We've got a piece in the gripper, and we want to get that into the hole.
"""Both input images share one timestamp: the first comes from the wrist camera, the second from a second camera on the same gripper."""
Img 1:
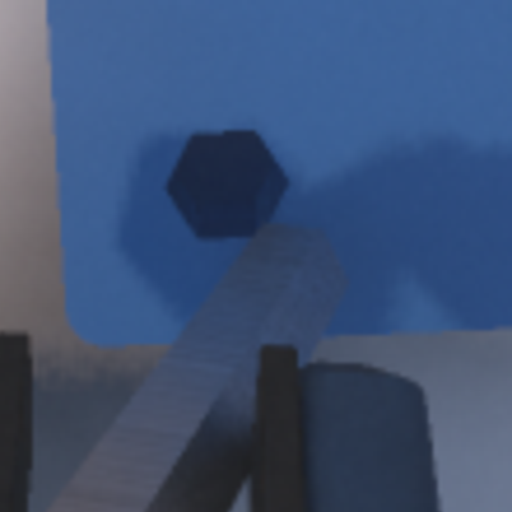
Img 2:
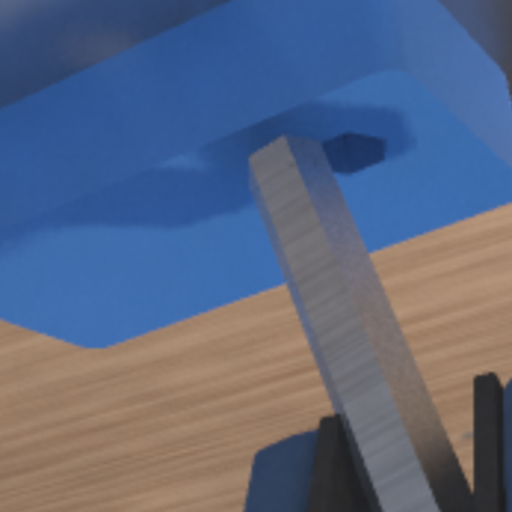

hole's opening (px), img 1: (226, 185)
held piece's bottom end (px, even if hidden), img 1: (292, 273)
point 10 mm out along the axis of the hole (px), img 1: (232, 223)
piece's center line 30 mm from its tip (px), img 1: (181, 448)
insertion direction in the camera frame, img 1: [0.04, -0.11, 0.99]
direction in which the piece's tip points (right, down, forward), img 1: [0.30, -0.14, 0.94]
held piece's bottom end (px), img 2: (282, 158)
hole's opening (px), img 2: (348, 154)
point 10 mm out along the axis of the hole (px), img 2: (361, 245)
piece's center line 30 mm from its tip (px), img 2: (394, 434)
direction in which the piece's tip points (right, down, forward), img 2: [-0.36, -0.74, 0.57]
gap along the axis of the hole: 1.4 mm
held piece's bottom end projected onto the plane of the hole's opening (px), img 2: (280, 145)
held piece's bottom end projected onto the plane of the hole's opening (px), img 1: (290, 267)

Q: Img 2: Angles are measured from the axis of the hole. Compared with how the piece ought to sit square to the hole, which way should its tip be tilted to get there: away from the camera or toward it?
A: Toward it

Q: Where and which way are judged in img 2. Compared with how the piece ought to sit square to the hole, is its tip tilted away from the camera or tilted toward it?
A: Away from the camera

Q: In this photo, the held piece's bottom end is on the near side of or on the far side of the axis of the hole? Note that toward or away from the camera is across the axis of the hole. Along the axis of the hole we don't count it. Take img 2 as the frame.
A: near side

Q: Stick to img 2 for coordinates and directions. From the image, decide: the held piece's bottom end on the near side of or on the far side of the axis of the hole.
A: near side

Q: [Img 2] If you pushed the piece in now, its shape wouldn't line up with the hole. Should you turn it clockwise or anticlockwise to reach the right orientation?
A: Turn it anticlockwise.

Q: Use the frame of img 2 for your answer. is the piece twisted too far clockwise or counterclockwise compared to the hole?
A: clockwise

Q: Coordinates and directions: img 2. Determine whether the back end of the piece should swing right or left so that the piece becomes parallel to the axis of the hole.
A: left
